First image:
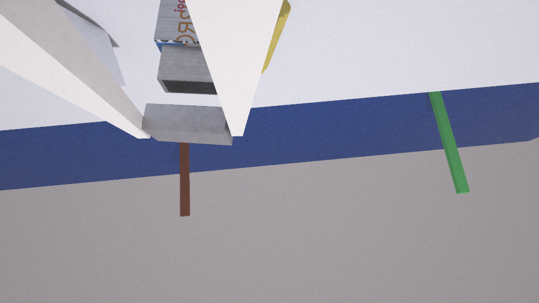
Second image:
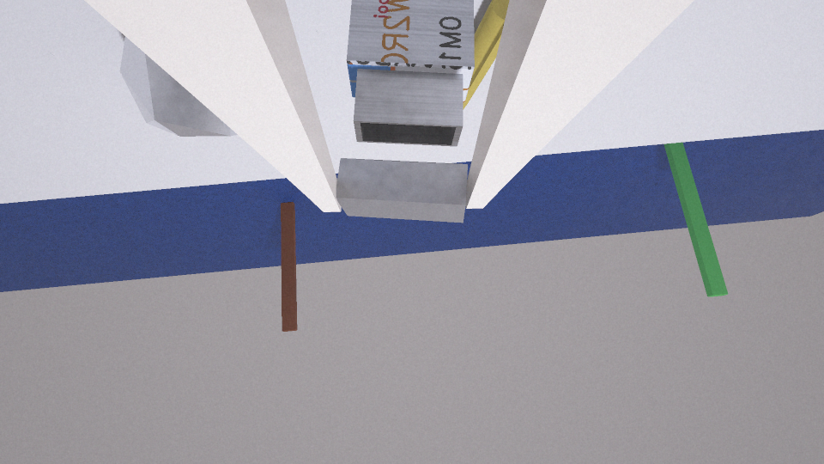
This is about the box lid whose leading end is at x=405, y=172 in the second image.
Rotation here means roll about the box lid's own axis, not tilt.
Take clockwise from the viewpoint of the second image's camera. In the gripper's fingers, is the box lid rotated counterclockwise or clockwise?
counterclockwise
